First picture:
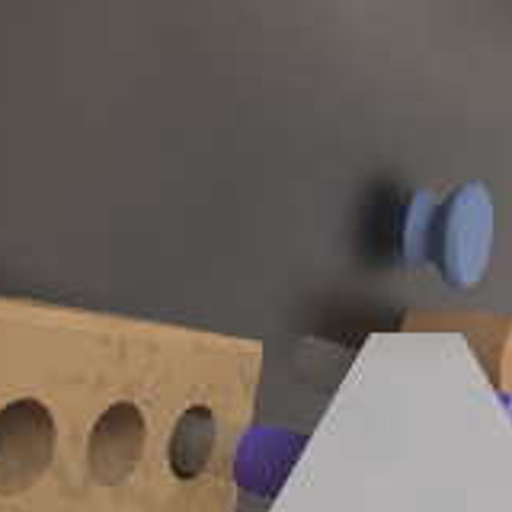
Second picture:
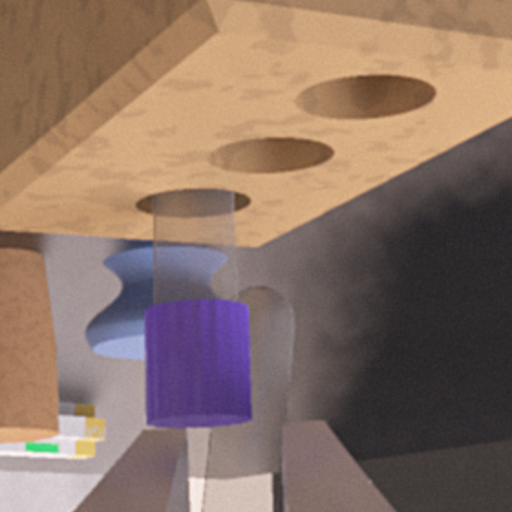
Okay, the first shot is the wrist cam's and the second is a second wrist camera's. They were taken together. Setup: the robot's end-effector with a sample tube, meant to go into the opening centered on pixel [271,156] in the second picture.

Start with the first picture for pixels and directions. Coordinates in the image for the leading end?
(289, 354)
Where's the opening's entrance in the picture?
(117, 444)
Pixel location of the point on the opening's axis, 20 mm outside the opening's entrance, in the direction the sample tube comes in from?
(239, 476)
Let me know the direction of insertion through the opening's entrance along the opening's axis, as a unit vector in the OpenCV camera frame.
[-0.91, -0.18, 0.37]
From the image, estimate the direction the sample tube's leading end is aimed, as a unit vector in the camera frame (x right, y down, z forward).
[-0.91, -0.30, 0.29]
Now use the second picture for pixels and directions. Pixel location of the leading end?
(262, 287)
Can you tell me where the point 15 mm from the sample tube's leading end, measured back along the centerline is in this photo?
(248, 420)
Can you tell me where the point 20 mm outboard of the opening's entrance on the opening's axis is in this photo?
(280, 372)
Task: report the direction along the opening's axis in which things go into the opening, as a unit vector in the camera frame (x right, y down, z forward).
[-0.05, -0.93, 0.36]
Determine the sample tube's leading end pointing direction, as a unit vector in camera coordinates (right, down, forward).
[0.09, -0.93, 0.36]
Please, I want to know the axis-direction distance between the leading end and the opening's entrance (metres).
0.0045
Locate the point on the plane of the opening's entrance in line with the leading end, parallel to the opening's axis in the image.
(260, 248)
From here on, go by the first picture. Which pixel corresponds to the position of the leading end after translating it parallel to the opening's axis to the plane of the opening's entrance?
(266, 349)
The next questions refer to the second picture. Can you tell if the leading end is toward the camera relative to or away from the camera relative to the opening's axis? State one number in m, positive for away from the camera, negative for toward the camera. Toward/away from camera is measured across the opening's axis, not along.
0.0380
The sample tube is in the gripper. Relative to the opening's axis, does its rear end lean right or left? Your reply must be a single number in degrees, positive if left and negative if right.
8
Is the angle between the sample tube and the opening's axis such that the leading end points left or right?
right
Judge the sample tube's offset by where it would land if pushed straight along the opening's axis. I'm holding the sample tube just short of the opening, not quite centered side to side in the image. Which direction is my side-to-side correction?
Rightward.
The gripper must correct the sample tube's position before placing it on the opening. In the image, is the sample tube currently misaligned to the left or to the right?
To the left
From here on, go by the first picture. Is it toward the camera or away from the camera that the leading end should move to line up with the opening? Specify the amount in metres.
0.0329 m toward
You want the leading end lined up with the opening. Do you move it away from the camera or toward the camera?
toward
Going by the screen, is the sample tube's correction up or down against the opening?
The correction is down on the screen.
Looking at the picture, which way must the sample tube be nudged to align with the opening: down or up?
Down
